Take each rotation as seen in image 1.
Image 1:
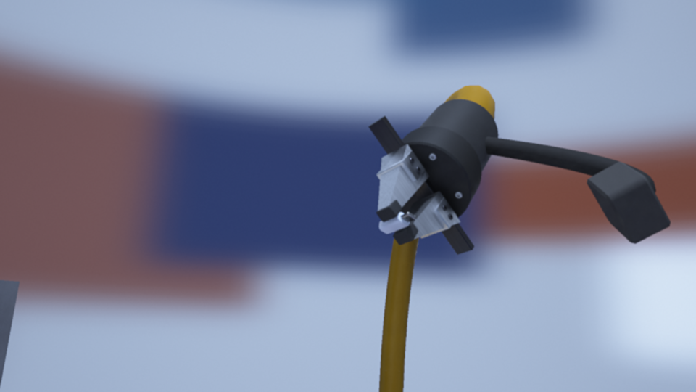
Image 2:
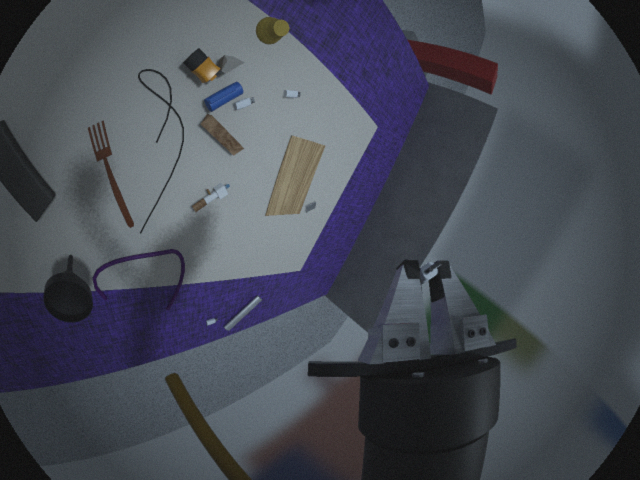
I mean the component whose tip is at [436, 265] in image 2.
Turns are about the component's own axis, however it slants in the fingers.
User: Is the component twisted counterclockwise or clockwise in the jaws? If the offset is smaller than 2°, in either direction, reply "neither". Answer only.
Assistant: Counterclockwise
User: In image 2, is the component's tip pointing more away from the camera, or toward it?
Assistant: Toward
